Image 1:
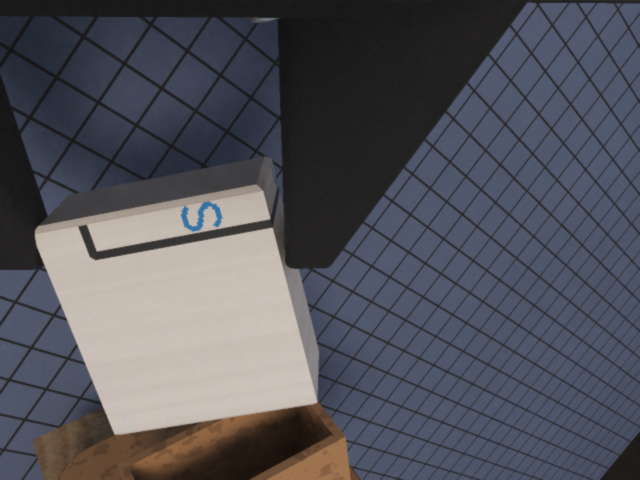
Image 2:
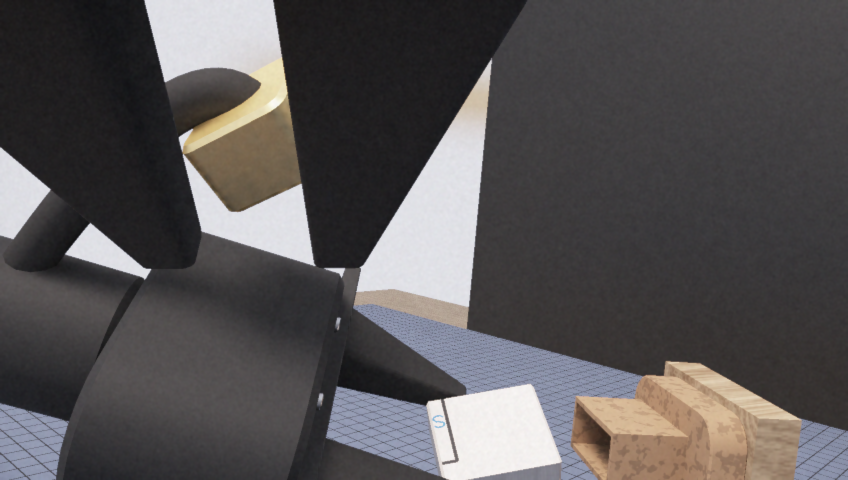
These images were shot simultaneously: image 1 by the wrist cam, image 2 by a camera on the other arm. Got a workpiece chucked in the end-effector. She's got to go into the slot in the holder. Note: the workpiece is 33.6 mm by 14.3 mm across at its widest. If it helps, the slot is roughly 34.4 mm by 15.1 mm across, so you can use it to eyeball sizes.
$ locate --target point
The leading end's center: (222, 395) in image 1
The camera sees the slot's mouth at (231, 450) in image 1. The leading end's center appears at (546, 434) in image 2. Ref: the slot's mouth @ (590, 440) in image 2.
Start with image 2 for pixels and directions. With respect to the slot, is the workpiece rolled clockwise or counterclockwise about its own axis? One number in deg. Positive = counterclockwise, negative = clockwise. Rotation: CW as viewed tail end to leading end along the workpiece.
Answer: -29
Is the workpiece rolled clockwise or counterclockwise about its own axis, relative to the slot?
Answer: clockwise
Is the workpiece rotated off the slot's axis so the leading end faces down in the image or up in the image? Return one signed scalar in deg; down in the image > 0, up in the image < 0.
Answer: -12
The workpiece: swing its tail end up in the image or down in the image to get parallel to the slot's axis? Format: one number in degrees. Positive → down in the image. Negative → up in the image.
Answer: -12
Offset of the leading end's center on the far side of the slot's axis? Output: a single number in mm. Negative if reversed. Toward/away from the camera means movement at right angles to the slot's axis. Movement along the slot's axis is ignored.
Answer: 1
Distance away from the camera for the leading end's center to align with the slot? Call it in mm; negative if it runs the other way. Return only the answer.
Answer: -1
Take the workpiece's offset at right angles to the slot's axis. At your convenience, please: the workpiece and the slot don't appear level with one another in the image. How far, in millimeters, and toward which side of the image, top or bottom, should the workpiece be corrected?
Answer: Toward the bottom, 1 mm
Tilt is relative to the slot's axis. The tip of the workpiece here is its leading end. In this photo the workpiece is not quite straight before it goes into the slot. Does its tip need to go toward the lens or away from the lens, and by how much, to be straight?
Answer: Away from the lens, 5°
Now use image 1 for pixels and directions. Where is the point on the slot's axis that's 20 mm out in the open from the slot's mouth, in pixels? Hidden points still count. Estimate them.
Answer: (210, 374)
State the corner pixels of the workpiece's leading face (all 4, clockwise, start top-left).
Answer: (142, 387), (315, 358), (313, 404), (122, 434)
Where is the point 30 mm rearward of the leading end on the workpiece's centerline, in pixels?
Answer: (171, 236)
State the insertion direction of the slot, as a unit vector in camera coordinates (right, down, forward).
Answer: [0.10, 0.81, 0.58]
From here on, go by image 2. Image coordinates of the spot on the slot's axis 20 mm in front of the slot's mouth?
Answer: (532, 437)
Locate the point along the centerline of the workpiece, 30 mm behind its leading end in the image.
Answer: (458, 450)
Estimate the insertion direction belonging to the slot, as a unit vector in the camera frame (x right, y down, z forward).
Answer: [0.99, 0.08, 0.12]
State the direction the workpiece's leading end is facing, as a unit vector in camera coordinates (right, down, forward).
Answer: [0.98, -0.15, 0.09]
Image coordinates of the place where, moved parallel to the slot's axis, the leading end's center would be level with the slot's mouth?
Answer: (589, 436)
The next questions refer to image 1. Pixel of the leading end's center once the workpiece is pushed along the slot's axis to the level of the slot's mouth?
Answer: (237, 451)
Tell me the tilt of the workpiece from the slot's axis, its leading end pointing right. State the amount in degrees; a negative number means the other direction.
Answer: 2
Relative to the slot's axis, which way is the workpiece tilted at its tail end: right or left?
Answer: left
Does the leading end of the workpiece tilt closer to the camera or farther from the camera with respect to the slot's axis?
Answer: closer
